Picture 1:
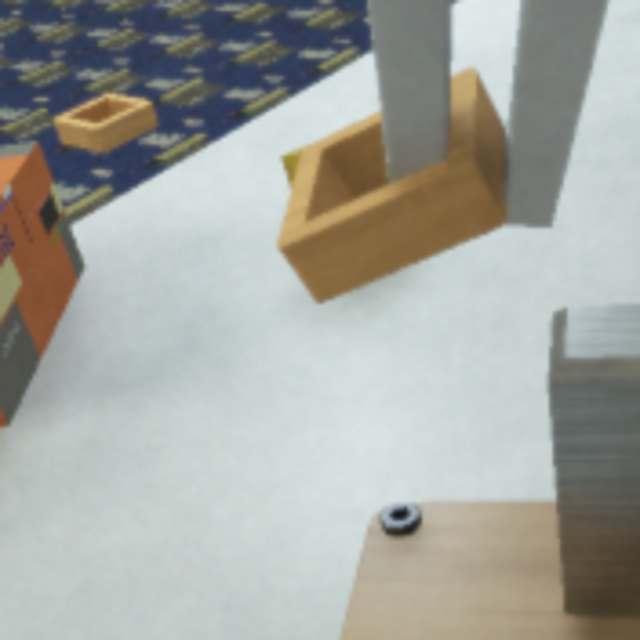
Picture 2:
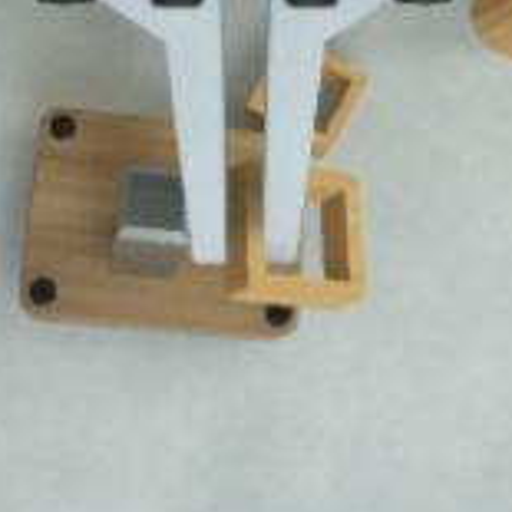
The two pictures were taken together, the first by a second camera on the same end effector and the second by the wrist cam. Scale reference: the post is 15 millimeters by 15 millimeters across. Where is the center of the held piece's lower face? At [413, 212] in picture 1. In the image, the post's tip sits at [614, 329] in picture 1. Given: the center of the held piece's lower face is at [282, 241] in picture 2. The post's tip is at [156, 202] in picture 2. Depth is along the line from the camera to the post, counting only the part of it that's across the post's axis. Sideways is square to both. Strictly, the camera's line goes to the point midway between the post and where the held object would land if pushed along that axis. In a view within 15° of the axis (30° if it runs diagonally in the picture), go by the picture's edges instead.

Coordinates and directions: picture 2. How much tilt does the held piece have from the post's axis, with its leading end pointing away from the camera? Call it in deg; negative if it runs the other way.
-13.4
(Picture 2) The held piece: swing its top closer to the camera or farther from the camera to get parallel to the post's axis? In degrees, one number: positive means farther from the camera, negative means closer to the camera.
-13.4
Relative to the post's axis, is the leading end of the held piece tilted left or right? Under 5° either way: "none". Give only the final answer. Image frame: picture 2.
left
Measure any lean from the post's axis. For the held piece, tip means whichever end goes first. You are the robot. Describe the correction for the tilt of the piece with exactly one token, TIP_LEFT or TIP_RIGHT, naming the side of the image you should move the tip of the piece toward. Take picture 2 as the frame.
TIP_RIGHT
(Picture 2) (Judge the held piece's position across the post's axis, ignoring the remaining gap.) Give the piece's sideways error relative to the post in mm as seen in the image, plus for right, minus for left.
+24 mm
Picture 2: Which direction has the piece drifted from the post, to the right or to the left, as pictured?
It has drifted to the right.
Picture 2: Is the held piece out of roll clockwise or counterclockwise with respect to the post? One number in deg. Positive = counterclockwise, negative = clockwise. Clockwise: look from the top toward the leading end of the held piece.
+3.9
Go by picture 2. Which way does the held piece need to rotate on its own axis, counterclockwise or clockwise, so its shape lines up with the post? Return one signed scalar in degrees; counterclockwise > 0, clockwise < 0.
-3.9
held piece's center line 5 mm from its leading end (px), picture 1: [393, 177]
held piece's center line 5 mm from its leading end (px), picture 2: [296, 234]
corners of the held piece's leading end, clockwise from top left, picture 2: [223, 170], [332, 189], [339, 310], [225, 300]
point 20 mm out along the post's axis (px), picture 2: [165, 173]
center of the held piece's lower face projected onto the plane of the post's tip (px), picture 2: [269, 254]
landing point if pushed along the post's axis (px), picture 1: [427, 301]
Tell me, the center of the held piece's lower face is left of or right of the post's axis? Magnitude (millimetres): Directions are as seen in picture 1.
left, 22 mm
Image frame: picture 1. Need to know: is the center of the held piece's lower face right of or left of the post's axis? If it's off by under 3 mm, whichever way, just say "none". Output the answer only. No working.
left
